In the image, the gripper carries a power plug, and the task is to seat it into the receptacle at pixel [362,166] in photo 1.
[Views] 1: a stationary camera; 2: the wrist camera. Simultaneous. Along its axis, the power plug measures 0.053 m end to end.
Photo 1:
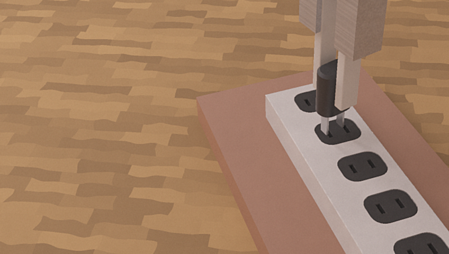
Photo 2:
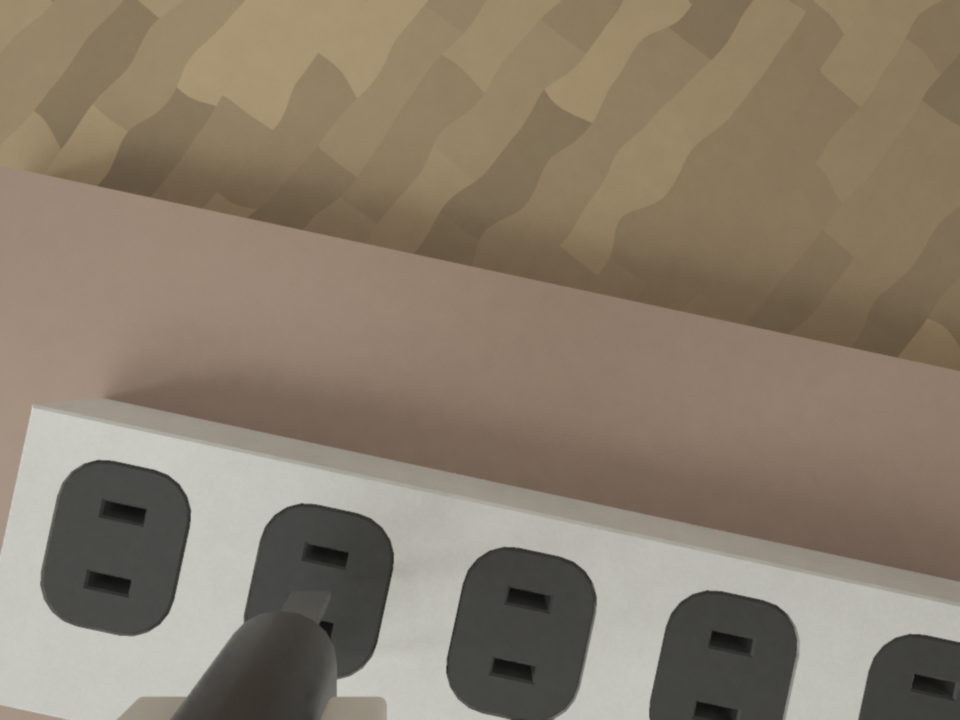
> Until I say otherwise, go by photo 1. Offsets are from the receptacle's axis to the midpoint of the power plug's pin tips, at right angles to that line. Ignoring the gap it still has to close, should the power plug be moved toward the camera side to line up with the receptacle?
Yes
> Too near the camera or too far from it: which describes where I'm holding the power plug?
Too far from it.
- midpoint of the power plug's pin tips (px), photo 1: [332, 128]
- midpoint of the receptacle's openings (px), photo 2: [521, 635]
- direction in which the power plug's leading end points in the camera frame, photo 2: [-0.04, -0.05, 1.00]
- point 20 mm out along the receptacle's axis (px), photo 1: [365, 142]
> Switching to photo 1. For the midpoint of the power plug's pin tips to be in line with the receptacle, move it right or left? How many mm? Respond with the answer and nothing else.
right, 21.5 mm
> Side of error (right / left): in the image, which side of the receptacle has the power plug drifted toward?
Left
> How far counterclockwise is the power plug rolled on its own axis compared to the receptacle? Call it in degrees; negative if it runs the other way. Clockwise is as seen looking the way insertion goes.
12
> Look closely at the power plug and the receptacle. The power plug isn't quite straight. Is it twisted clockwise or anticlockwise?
anticlockwise
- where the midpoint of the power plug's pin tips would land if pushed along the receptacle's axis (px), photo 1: [331, 133]
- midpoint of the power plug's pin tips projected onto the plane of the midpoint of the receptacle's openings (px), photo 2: [319, 620]
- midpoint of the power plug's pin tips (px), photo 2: [312, 631]
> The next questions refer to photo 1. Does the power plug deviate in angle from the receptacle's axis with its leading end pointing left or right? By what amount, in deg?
0 degrees
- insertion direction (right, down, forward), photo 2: [0.00, 0.00, 1.00]
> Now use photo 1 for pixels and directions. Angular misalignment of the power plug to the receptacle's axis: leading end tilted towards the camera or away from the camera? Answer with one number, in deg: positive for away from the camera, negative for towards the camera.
4
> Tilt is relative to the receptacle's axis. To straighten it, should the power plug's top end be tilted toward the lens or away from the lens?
Away from the lens, 4 degrees.
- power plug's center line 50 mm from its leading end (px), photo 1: [335, 70]
